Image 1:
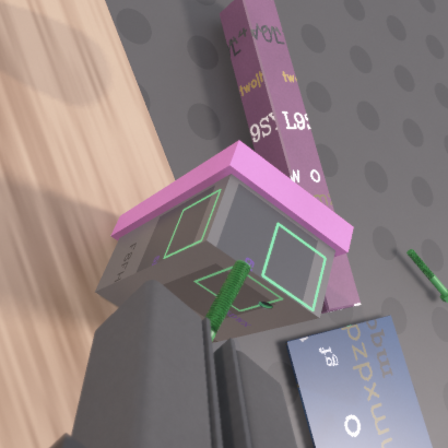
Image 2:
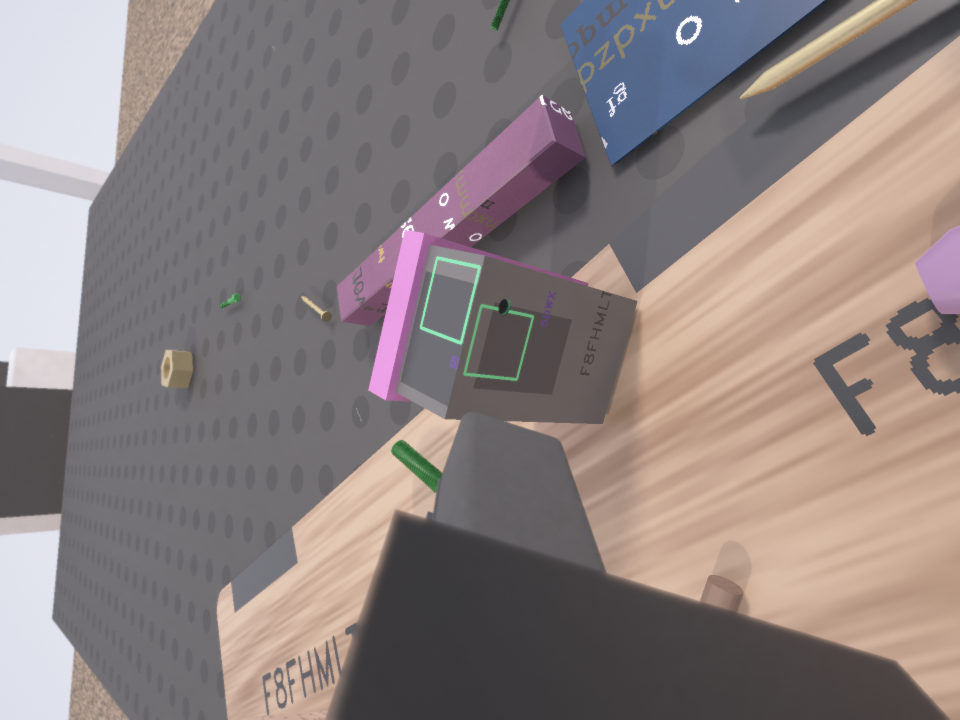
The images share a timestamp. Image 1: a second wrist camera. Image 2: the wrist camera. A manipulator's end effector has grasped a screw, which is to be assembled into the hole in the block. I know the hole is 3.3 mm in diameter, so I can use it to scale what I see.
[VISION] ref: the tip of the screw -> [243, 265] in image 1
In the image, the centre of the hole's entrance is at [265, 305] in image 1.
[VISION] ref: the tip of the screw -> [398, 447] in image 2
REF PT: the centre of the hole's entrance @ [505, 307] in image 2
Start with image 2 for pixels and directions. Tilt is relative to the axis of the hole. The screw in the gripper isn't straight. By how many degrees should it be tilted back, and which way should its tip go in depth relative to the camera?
6°, tip away from the camera
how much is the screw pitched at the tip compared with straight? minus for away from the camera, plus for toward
+6°
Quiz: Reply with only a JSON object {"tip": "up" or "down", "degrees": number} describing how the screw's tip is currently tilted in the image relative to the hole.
{"tip": "up", "degrees": 7}
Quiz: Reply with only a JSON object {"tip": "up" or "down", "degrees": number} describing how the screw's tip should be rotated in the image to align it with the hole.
{"tip": "down", "degrees": 7}
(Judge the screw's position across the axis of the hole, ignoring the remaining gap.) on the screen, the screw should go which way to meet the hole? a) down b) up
b
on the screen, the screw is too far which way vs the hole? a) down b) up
a
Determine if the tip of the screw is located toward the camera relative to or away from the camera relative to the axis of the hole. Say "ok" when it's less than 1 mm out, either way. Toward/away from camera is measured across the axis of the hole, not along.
toward
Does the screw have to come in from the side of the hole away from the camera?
No
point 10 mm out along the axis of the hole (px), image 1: [254, 345]
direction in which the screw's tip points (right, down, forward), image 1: [0.49, -0.71, 0.50]
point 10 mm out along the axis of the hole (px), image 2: [540, 317]
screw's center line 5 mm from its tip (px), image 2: [416, 463]
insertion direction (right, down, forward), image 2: [-0.64, -0.26, 0.72]
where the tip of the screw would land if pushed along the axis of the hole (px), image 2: [361, 422]
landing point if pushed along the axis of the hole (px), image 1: [260, 210]
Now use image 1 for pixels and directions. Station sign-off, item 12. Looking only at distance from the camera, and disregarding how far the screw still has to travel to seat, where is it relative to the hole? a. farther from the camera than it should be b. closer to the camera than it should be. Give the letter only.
b
